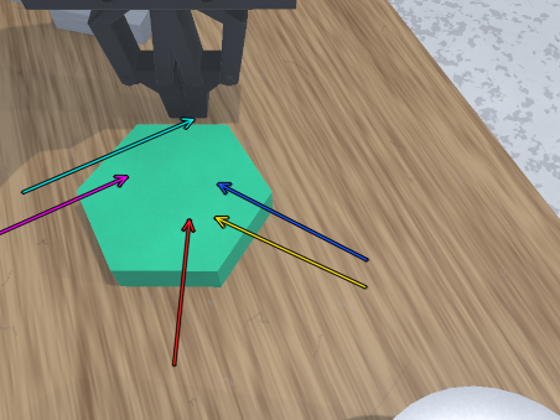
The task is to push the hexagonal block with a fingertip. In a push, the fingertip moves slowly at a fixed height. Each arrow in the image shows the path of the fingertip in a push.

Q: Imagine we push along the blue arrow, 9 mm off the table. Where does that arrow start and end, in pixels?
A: From (366, 259) to (219, 184)

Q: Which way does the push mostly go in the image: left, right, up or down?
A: left

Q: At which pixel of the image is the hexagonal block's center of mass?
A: (177, 201)

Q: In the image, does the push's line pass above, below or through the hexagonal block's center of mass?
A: Above it

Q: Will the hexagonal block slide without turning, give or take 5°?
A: No.
